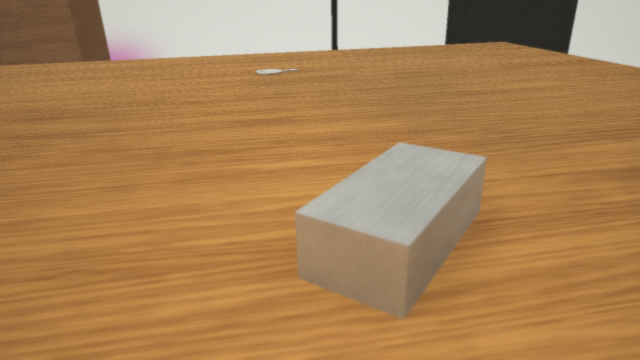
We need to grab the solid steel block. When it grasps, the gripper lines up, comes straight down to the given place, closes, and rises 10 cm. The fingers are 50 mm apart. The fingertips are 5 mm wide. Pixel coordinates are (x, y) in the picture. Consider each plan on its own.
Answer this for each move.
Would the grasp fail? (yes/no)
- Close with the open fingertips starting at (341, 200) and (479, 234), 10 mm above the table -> no
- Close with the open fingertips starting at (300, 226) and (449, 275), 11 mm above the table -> no
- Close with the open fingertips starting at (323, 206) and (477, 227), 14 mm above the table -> no
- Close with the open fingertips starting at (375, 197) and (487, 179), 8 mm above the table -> yes
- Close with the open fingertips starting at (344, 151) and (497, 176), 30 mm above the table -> yes
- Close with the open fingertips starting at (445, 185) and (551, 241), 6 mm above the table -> yes
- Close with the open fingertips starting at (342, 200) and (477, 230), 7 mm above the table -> no
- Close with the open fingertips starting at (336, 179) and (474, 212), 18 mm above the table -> no
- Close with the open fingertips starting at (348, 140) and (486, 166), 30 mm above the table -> yes
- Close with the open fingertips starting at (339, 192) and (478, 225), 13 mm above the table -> no
